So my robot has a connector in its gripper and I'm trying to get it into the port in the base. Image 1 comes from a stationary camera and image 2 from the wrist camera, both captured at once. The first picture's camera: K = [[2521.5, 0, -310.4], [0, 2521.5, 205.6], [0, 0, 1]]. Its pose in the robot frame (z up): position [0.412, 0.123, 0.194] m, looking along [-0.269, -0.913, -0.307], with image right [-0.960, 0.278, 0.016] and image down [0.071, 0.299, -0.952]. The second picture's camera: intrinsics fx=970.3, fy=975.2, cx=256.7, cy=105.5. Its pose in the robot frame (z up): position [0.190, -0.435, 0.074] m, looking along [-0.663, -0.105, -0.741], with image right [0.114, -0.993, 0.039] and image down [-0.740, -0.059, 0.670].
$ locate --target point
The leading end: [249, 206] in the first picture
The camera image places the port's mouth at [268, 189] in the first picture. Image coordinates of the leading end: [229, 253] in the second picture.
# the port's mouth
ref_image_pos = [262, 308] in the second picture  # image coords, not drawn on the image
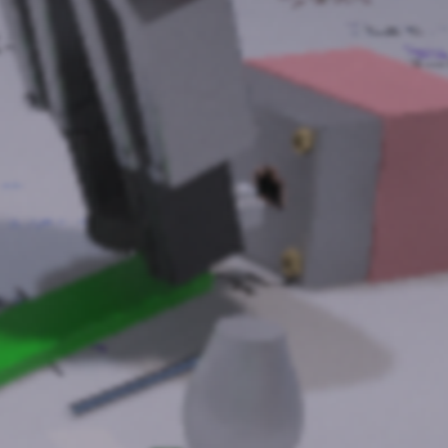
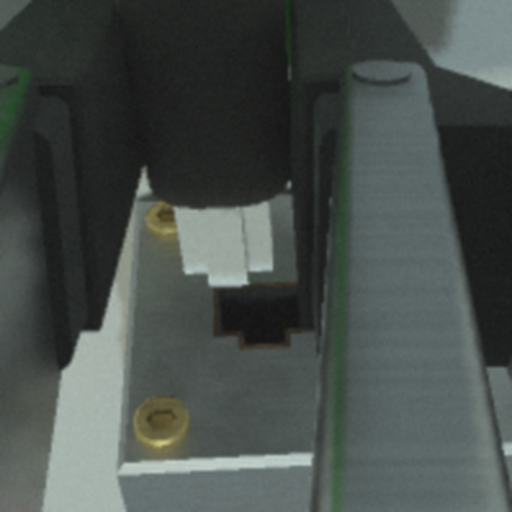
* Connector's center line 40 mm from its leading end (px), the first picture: [124, 226]
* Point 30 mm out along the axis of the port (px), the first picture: [175, 201]
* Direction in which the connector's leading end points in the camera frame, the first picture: [0.90, -0.13, 0.42]
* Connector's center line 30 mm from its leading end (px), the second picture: [209, 81]
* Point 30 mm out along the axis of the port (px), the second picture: [256, 154]
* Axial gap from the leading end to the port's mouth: 9.1 mm
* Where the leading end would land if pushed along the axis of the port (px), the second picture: [232, 295]
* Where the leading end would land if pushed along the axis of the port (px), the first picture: [277, 202]
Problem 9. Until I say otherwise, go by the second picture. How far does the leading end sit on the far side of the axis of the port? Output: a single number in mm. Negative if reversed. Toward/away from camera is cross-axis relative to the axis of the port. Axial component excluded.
+2.5
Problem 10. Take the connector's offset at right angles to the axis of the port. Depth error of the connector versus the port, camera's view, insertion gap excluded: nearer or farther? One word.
farther
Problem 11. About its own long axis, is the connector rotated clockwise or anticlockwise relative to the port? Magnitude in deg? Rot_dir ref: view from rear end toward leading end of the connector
Clockwise, 2°
